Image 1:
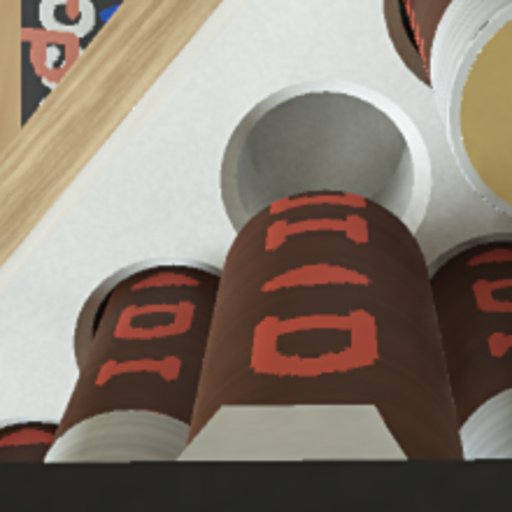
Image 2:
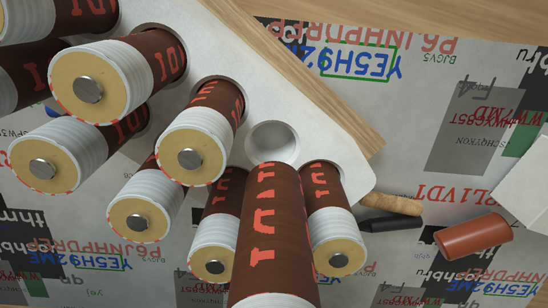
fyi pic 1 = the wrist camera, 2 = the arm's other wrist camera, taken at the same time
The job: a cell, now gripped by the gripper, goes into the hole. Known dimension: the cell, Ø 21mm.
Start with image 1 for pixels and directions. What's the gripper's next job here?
It's lined up and straight, so guide it straight in.

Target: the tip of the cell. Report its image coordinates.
(325, 285)

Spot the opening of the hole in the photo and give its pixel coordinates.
(325, 182)

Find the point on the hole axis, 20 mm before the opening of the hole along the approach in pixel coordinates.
(325, 242)

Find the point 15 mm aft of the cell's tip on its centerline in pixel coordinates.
(325, 356)

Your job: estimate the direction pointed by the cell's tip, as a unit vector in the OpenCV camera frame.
[-0.02, -0.35, 0.94]

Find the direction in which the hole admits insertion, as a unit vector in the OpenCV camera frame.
[-0.02, -0.35, 0.94]

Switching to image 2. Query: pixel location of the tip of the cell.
(273, 184)

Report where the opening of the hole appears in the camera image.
(272, 146)

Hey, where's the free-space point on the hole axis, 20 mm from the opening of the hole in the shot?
(272, 167)

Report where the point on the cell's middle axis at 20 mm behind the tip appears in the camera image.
(273, 219)

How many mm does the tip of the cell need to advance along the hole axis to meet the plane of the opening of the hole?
32.9 mm

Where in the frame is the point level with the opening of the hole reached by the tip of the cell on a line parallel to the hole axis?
(273, 146)

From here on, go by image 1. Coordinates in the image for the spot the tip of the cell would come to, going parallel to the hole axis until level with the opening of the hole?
(325, 178)
